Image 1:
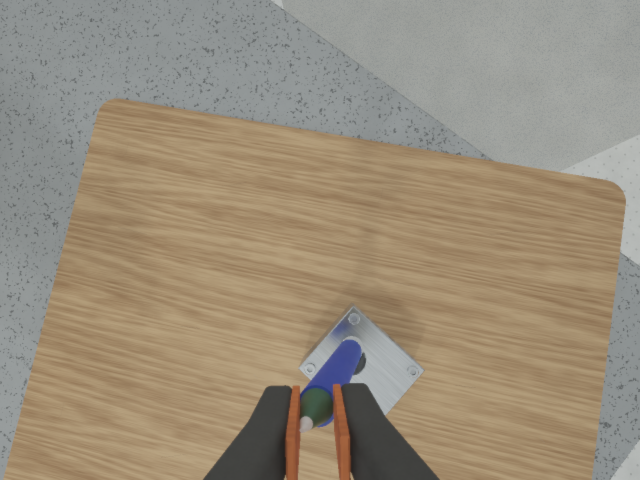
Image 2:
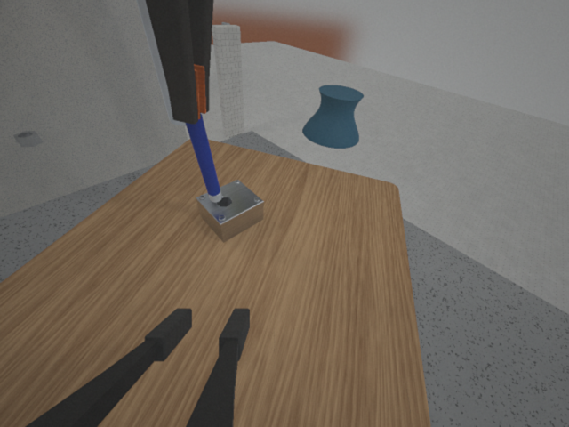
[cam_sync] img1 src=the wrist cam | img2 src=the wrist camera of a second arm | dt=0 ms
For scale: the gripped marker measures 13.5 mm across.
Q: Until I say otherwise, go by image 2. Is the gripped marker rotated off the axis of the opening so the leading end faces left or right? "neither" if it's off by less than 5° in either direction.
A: neither
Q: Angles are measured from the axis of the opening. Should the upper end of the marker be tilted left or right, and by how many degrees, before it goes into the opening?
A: Right, 3 degrees
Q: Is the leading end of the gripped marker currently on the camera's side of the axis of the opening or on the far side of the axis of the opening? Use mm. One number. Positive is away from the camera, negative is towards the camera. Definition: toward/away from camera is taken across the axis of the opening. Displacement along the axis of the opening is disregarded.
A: 3
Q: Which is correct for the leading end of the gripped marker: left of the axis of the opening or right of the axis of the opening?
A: left
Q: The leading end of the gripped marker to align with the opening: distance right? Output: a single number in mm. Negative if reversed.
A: 8
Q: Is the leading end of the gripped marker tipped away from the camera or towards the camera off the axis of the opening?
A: away
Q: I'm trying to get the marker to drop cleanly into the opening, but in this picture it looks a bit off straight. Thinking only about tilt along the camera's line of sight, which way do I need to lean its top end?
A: Away from the camera
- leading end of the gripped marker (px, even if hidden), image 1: (352, 347)
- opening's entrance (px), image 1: (352, 360)
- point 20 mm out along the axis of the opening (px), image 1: (353, 369)
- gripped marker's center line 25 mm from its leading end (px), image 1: (346, 356)
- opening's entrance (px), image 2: (224, 201)
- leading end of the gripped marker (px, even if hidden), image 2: (216, 198)
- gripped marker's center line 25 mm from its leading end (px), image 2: (211, 182)
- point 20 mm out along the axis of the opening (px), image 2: (222, 187)
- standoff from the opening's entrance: 4 mm
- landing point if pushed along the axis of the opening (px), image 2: (216, 200)
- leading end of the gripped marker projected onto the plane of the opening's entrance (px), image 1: (352, 345)
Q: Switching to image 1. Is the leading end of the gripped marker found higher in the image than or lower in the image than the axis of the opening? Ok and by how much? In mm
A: 9 mm higher
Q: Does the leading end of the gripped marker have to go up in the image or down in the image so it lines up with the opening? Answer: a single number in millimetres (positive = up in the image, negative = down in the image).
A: -9
